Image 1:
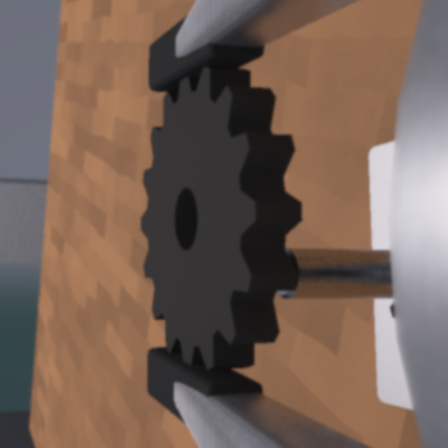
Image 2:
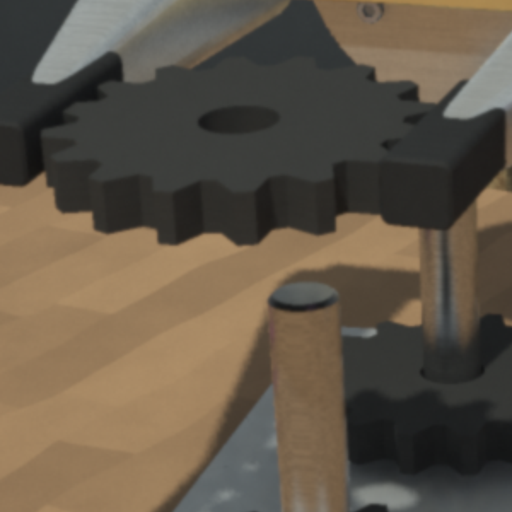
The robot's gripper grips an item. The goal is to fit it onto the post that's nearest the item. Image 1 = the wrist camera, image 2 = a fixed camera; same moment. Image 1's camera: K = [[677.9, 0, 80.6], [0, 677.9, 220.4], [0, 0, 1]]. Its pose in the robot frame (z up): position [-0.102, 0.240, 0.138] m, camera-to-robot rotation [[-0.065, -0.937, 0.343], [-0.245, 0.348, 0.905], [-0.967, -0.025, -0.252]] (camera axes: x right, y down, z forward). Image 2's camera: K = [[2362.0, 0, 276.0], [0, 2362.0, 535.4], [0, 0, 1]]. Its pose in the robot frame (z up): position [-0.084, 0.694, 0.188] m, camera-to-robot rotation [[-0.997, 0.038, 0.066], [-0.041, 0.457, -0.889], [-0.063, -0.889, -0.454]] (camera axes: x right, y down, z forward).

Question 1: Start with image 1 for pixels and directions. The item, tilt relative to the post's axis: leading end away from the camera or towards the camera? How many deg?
2 deg towards

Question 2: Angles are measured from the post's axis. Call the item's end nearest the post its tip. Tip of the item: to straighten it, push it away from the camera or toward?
Away

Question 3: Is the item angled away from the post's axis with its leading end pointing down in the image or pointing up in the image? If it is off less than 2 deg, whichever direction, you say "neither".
neither

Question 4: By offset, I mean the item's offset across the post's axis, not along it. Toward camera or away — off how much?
6 mm toward the camera.

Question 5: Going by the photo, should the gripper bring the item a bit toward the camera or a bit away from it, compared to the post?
A bit away from the camera, 6 mm.
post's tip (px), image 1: (281, 273)
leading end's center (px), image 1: (223, 219)
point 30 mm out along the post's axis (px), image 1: (148, 272)
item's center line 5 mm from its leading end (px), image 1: (200, 219)
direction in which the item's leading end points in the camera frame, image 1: [0.98, 0.00, 0.21]
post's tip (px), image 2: (302, 293)
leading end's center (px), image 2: (242, 170)
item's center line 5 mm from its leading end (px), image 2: (240, 138)
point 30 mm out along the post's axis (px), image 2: (290, 97)
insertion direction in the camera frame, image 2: [0.06, 0.89, 0.45]
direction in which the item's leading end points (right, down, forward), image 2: [0.06, 0.87, 0.49]
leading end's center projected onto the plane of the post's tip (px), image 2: (250, 273)
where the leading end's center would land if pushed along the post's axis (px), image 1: (297, 221)
